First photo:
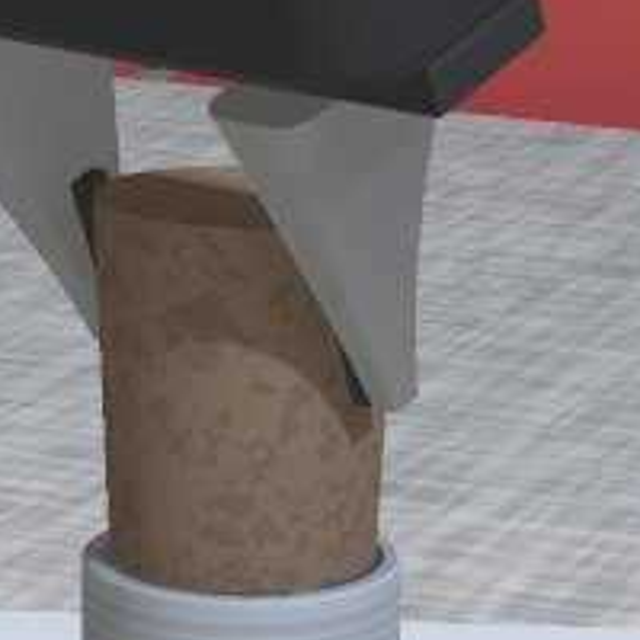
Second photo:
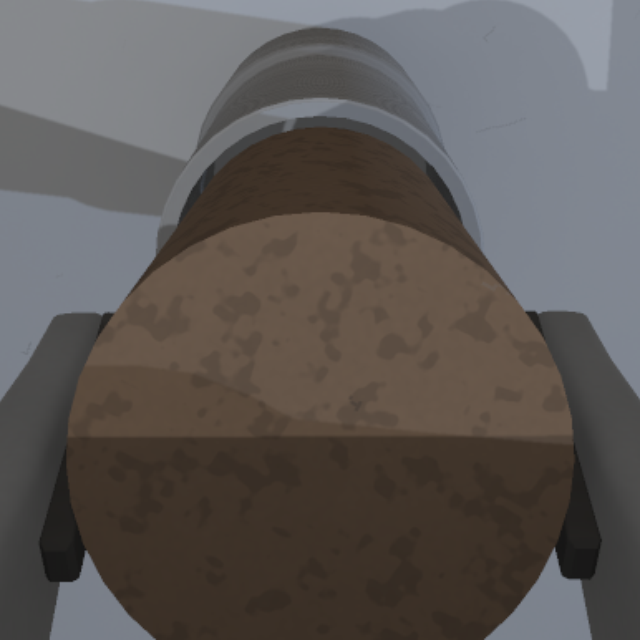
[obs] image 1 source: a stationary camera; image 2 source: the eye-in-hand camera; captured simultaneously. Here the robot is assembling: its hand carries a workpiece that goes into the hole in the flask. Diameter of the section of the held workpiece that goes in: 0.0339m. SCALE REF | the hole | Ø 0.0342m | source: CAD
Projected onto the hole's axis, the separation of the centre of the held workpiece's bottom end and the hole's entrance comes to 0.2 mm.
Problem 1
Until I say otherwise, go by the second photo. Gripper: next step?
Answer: It's lined up and straight, so guide it straight in.
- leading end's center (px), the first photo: (242, 551)
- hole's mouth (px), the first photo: (242, 552)
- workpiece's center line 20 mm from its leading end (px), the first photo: (244, 390)
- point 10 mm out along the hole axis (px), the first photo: (243, 472)
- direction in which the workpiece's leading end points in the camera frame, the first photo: [-0.04, 0.95, 0.32]
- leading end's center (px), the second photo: (321, 263)
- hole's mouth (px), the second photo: (320, 261)
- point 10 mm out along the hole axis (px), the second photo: (320, 292)
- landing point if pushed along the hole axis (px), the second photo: (321, 262)
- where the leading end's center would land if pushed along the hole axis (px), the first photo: (242, 552)
